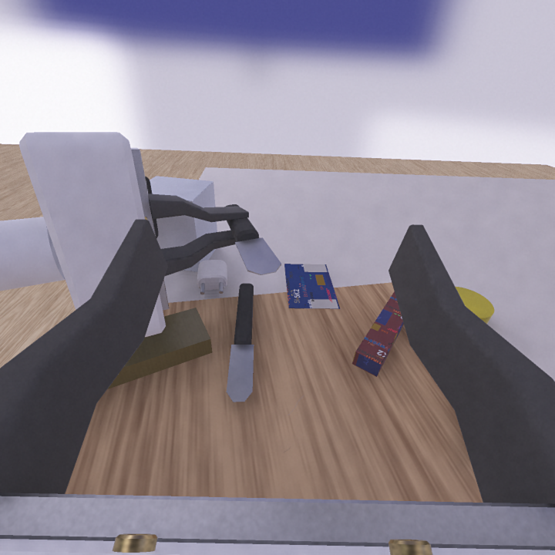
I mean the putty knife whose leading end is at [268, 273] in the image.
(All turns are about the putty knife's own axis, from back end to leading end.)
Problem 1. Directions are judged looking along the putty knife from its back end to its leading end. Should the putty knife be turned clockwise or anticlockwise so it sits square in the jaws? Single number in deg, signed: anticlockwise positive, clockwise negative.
5.2
